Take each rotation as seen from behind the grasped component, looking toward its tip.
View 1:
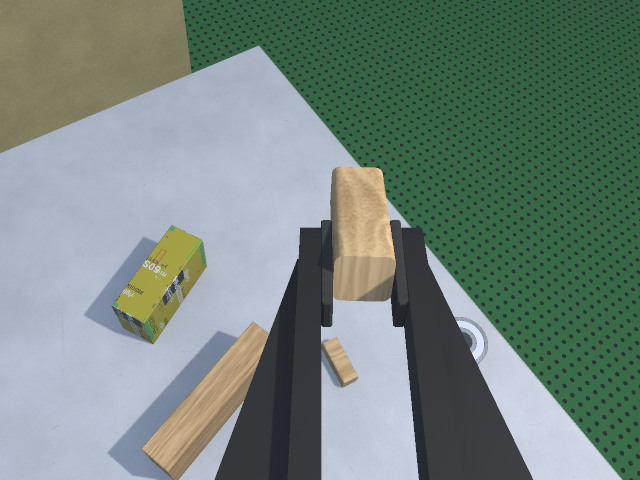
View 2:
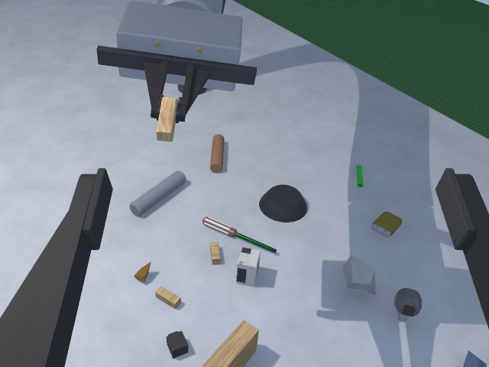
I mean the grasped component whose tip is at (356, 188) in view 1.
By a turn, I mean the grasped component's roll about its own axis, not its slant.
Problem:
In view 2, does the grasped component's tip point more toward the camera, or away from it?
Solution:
Toward
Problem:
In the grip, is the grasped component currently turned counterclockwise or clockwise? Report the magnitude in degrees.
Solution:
2° clockwise
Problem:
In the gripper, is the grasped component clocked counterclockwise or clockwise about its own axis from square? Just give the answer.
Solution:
Clockwise
